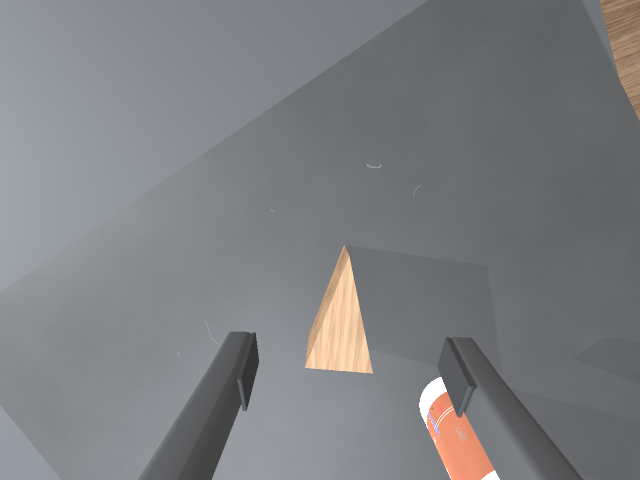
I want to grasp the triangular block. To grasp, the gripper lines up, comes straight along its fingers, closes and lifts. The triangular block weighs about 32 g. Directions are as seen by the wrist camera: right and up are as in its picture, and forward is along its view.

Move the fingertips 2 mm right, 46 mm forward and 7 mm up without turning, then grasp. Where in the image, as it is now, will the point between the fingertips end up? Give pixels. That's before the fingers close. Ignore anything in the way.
(343, 305)

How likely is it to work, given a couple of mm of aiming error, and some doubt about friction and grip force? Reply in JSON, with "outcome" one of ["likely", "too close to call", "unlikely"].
{"outcome": "likely"}

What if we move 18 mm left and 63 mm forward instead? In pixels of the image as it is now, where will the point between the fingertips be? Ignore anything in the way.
(309, 310)

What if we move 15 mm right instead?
(386, 349)

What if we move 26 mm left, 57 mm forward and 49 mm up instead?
(294, 230)

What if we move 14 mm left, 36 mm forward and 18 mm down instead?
(315, 358)
